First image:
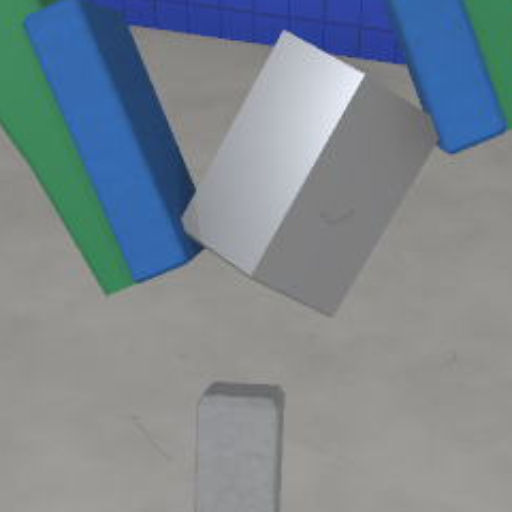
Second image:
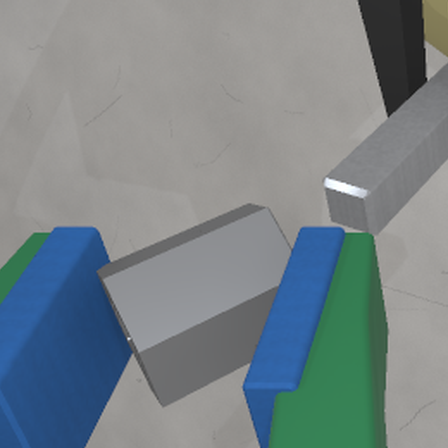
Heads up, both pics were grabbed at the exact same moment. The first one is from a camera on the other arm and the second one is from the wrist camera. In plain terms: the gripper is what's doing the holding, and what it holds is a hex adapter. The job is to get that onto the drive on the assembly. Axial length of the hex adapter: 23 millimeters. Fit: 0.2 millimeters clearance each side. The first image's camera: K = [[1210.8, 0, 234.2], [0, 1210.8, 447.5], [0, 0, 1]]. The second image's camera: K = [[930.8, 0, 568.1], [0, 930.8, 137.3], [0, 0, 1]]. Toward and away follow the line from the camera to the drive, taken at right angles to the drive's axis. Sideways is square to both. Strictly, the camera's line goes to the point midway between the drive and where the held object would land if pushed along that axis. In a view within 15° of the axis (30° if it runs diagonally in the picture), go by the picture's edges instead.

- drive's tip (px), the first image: [242, 389]
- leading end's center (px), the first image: [259, 268]
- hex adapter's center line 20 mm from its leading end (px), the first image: [349, 109]
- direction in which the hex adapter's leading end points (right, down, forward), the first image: [-0.49, 0.83, 0.26]
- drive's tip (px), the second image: [347, 210]
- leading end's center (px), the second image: [284, 263]
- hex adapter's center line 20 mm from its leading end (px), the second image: [152, 325]
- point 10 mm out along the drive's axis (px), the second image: [309, 248]
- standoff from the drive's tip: 14 mm
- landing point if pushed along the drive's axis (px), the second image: [339, 208]
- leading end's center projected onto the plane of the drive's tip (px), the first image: [255, 390]
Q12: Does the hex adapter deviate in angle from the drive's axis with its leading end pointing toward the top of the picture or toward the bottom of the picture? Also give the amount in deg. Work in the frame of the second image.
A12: down, 20°
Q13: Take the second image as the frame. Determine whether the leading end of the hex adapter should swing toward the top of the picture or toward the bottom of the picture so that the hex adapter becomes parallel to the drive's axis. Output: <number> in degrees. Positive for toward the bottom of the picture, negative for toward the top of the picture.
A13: -20
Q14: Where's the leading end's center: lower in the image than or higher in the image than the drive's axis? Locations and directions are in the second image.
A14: higher
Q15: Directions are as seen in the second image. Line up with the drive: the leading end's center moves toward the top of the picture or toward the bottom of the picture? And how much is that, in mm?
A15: down, 1 mm
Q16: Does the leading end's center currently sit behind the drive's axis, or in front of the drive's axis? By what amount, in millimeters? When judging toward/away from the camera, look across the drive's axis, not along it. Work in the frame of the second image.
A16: behind, 1 mm
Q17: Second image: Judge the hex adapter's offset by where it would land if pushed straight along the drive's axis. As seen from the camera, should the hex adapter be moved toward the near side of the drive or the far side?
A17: near
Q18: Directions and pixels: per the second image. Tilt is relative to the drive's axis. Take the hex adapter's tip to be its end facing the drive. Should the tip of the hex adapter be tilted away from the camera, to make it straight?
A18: Yes
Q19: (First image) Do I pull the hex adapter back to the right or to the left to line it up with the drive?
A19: left
